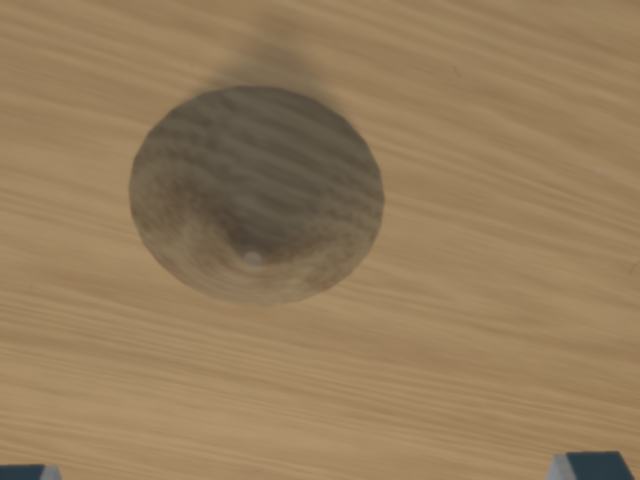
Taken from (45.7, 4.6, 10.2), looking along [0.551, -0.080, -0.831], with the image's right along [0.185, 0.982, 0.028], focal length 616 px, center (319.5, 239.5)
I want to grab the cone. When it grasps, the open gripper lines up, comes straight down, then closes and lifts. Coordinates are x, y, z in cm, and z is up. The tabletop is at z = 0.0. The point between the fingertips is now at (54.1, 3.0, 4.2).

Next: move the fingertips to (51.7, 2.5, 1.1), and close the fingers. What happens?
It slips out of the fingers as they lift.

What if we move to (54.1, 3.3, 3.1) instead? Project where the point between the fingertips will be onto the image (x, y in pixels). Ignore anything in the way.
(324, 422)

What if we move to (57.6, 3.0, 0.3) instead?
(334, 424)

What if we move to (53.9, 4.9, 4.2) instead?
(426, 452)

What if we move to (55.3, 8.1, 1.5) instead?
(572, 363)
